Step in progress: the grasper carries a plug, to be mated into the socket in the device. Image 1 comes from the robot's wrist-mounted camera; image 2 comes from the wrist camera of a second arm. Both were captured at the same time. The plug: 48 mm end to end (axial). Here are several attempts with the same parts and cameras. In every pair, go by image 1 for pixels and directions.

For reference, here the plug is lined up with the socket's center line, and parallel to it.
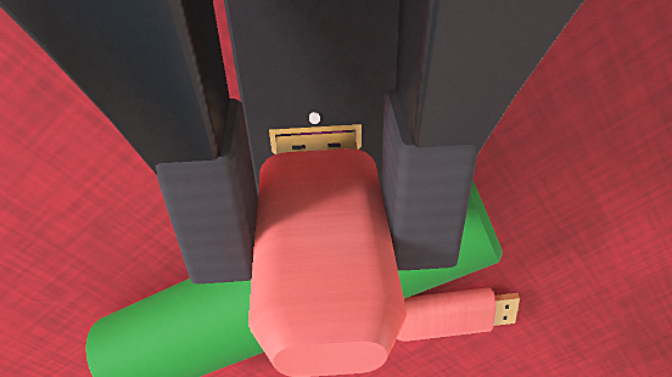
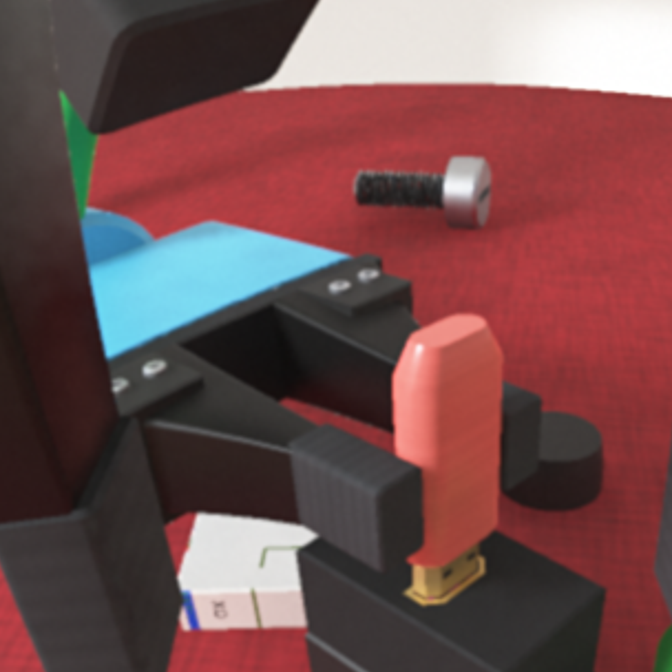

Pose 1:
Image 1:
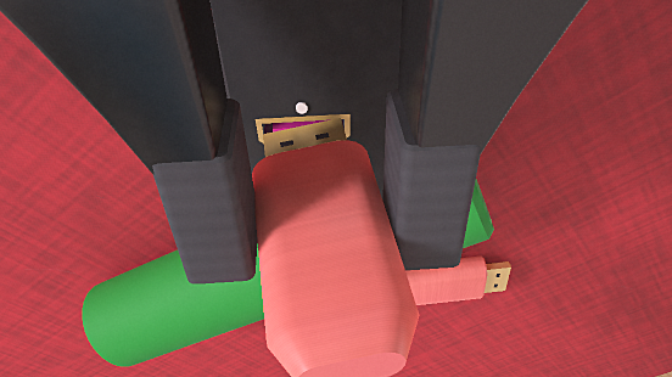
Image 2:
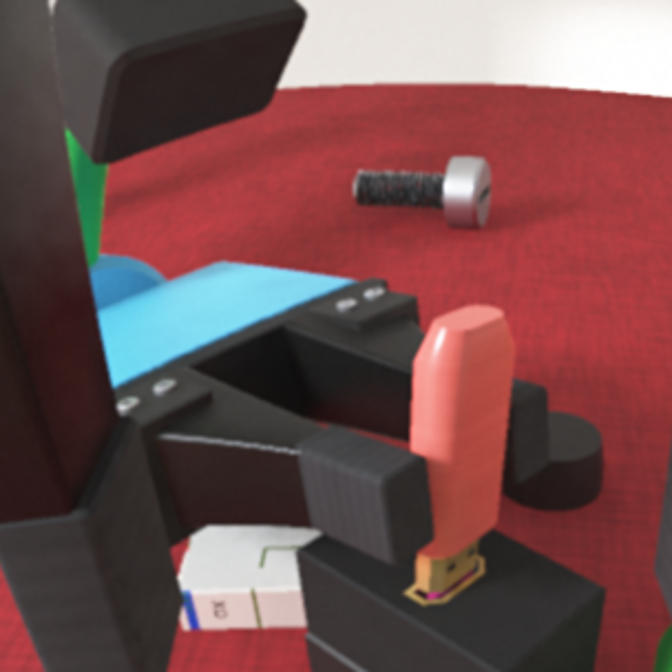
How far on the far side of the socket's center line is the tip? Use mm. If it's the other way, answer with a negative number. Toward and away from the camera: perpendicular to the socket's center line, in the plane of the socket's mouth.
0

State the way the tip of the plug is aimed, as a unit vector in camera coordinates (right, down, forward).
[-0.16, -0.76, 0.63]

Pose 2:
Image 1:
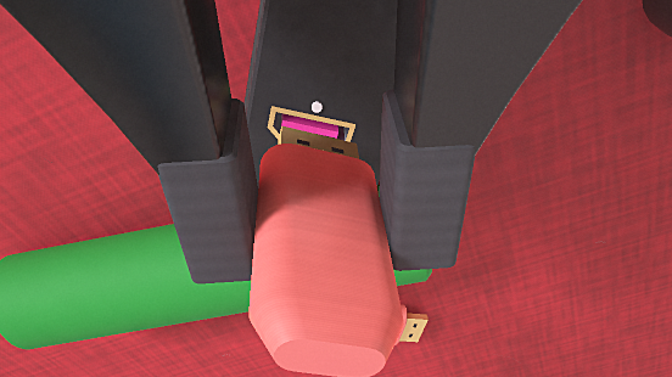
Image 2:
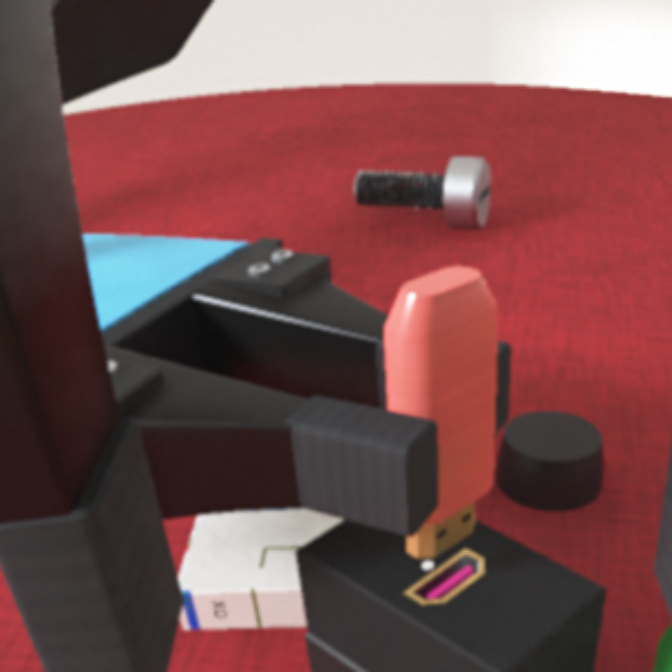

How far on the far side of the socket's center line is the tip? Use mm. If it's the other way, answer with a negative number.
-1

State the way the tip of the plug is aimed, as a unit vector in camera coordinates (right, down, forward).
[-0.06, -0.70, 0.71]

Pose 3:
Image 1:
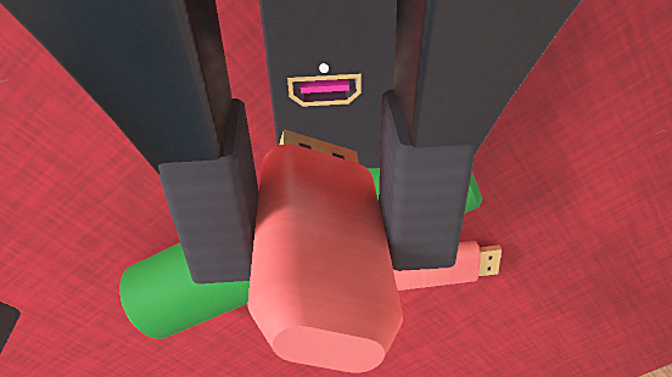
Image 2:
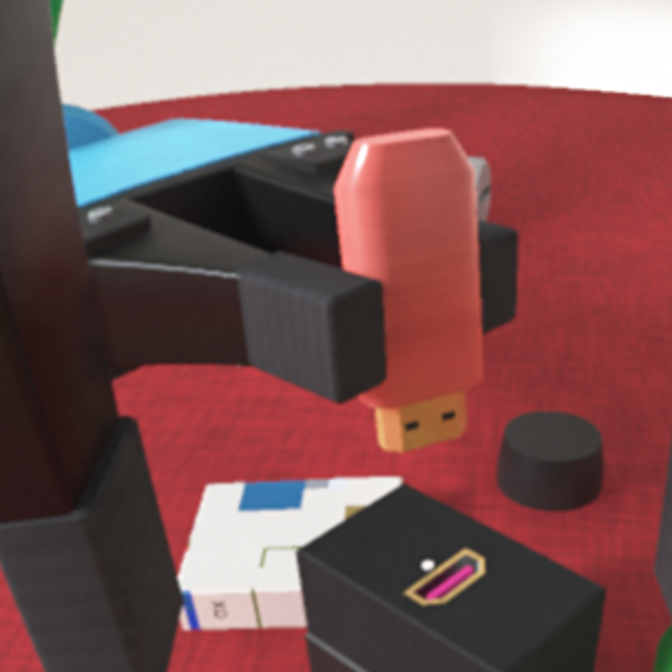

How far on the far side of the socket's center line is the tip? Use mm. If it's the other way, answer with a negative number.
-3

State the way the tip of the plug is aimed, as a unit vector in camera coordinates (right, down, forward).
[-0.06, -0.65, 0.75]
